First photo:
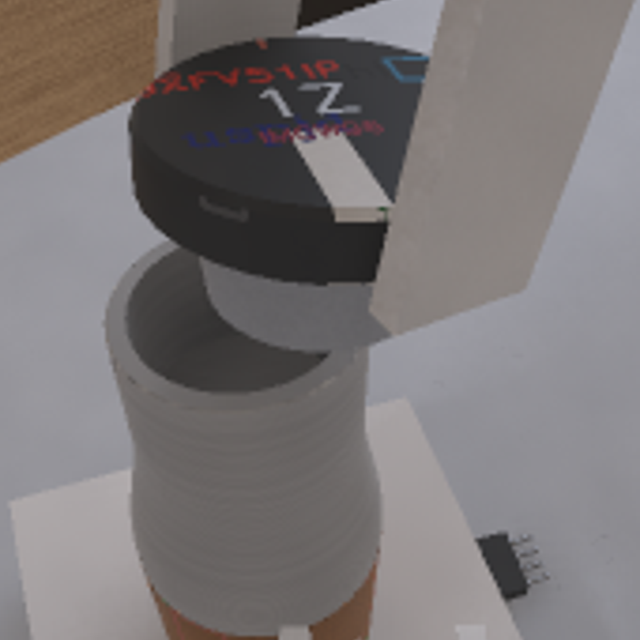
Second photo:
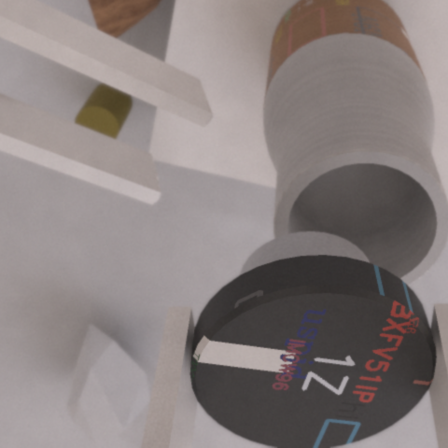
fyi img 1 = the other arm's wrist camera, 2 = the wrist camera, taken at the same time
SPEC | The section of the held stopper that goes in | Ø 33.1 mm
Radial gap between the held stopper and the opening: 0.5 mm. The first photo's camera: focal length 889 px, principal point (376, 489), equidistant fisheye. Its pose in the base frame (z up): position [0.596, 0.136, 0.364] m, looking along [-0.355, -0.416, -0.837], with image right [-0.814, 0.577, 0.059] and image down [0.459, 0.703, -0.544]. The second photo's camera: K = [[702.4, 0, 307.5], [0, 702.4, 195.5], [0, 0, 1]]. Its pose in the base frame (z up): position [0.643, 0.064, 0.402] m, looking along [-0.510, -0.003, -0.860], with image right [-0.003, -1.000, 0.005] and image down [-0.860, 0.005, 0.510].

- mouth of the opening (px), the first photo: (237, 306)
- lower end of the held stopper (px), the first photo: (316, 278)
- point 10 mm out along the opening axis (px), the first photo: (233, 256)
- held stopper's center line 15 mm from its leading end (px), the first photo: (323, 183)
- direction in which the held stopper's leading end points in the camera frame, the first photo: [-0.10, 0.63, 0.77]
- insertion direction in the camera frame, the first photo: [-0.06, 0.54, 0.84]
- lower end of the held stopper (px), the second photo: (306, 284)
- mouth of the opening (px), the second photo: (362, 229)
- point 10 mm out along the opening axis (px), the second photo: (365, 254)
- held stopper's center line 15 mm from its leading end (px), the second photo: (311, 336)
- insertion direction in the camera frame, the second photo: [-0.01, -0.51, 0.86]
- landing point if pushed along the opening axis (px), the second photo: (305, 249)
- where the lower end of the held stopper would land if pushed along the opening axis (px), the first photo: (315, 343)
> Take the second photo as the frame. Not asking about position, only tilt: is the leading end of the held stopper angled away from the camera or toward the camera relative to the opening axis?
toward
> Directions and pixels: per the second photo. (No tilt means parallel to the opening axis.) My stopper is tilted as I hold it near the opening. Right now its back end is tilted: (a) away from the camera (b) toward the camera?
a
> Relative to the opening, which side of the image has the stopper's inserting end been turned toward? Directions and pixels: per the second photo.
Left
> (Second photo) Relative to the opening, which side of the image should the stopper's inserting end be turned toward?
Right
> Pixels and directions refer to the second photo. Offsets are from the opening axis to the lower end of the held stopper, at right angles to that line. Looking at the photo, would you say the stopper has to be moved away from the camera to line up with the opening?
No
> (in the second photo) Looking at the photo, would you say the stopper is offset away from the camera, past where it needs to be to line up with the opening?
Yes
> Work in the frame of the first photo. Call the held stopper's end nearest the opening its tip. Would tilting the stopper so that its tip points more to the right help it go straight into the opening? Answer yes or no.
yes
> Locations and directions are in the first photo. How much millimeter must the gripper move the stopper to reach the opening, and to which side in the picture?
11 mm to the left
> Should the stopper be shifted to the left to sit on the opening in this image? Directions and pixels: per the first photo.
Yes
